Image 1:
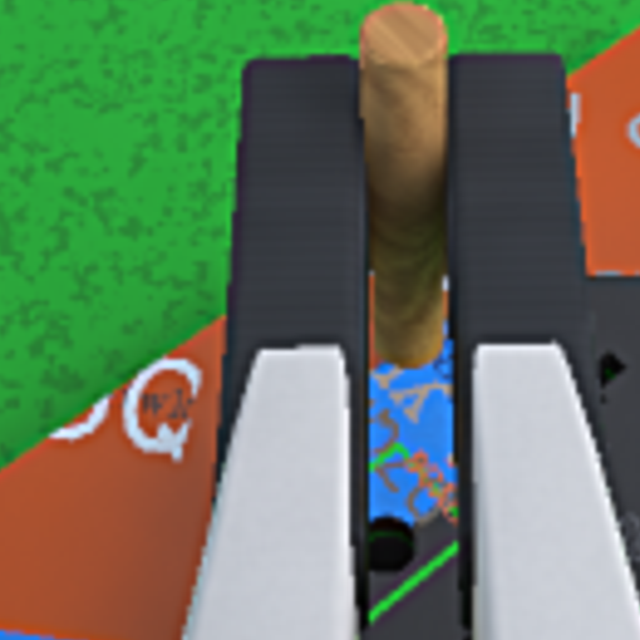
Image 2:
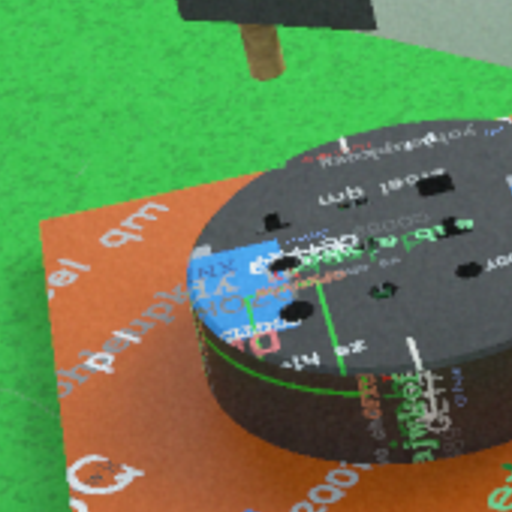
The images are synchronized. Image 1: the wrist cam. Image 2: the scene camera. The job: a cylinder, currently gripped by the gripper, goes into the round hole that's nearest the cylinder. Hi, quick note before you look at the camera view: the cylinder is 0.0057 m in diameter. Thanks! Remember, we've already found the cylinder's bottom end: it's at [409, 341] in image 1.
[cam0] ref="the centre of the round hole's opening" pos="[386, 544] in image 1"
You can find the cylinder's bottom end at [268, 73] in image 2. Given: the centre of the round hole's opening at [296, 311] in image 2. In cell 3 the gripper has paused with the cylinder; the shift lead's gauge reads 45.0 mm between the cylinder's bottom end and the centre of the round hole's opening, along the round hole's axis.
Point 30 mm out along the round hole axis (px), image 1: [380, 411]
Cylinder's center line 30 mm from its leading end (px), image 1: [404, 101]
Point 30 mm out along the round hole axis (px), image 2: [268, 159]
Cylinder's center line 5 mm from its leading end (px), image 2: [262, 46]
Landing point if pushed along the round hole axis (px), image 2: [310, 303]
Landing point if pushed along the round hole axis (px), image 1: [412, 555]
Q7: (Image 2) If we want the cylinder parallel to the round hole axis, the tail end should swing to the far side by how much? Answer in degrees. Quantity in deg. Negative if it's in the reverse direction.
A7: -2
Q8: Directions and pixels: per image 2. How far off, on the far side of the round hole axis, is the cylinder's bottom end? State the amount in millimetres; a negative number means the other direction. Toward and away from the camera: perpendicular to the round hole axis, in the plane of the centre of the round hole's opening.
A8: 1
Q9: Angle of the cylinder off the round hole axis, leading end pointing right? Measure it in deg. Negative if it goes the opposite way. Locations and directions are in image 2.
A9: 3
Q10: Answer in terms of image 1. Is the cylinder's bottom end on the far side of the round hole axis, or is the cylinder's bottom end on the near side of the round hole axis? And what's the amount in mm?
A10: Near side, 1 mm
